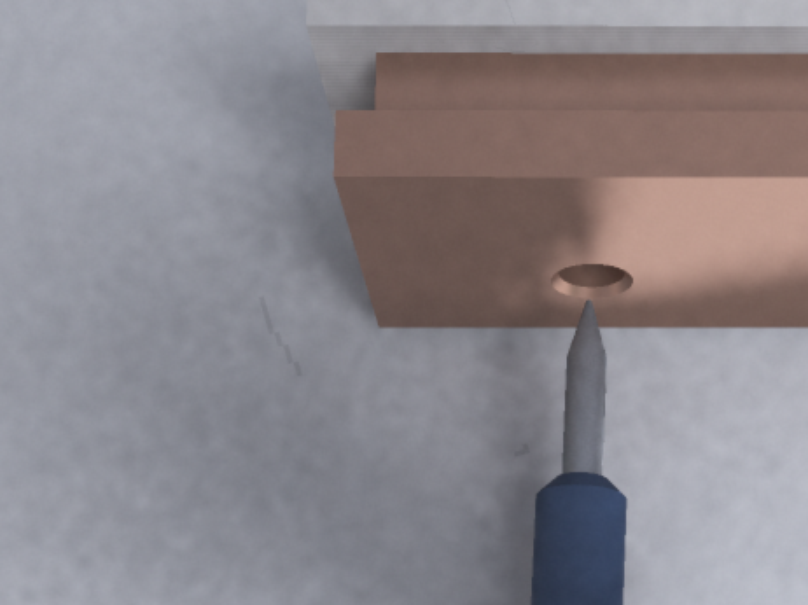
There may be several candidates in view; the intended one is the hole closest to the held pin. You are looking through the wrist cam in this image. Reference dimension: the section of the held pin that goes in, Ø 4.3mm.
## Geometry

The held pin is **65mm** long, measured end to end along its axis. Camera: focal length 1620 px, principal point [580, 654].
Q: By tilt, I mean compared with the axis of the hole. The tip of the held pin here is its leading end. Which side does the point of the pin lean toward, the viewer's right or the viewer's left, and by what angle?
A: The viewer's right, 2°
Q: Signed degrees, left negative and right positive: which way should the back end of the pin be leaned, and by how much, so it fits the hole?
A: +2°
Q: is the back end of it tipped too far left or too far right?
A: left
